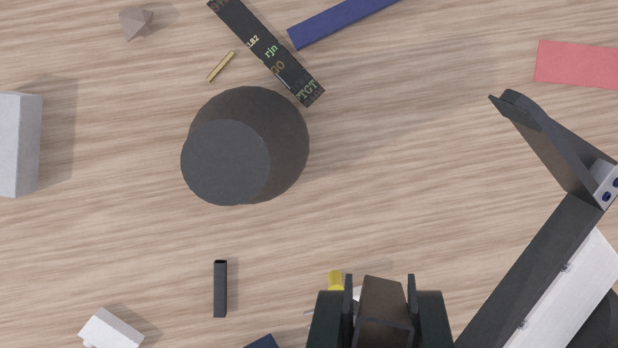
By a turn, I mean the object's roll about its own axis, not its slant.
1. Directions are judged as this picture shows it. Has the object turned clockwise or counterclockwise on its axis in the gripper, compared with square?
Clockwise
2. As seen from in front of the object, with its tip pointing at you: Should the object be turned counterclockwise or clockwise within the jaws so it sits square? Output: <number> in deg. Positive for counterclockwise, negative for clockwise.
-12.3
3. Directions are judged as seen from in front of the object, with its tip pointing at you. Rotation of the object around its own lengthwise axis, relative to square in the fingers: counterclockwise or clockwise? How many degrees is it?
12.3° counterclockwise
